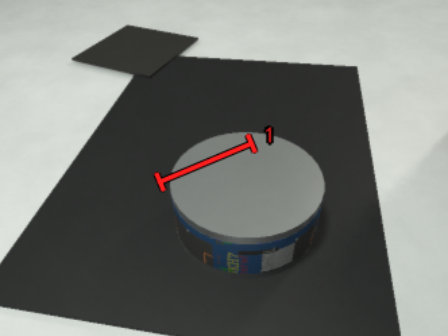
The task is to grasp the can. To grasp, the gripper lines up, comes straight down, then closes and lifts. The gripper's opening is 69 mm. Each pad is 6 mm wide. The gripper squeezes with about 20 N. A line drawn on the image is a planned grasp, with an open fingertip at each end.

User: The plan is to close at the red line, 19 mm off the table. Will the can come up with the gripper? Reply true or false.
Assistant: false
